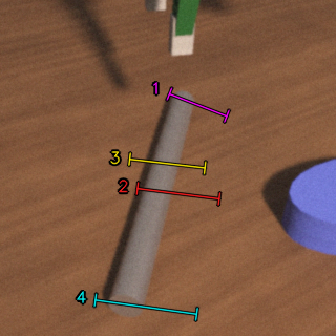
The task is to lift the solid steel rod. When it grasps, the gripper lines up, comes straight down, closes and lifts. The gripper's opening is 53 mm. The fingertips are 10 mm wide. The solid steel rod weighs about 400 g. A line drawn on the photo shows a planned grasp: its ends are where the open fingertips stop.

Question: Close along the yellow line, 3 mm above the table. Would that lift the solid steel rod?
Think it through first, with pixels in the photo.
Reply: Open fingertips: [129, 159] and [204, 167]
Way in: clear.
The fingers overlap it by 15 mm from their tips.
Width at the pads: 18 mm
Once gripped, the pads press on it head-on.
Weight: about 400 g
Center of mass: [160, 181], 26 mm horizontally from the middle of where it's gripped
The pads can hold that.
Answer: Yes
